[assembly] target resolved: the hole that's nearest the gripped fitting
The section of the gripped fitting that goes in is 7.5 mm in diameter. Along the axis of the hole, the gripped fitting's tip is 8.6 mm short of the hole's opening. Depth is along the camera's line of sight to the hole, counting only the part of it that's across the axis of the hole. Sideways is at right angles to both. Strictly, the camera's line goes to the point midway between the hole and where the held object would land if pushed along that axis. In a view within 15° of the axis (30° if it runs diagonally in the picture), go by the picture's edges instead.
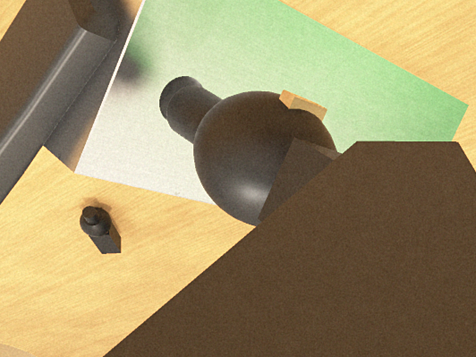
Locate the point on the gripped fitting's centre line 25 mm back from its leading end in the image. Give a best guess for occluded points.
[298, 180]
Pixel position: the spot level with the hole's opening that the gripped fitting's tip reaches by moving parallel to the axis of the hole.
[159, 90]
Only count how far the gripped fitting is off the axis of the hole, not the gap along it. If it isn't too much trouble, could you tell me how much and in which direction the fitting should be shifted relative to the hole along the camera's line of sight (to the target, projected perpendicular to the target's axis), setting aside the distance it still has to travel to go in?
4.3 mm away from the camera
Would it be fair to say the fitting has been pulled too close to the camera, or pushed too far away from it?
pulled
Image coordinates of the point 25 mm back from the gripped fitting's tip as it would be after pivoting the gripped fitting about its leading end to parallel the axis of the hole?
[294, 177]
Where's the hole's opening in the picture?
[182, 100]
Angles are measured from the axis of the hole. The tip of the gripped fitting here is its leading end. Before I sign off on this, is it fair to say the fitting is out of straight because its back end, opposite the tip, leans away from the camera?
Yes
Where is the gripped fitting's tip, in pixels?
[189, 109]
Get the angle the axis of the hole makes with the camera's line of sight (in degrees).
35 deg
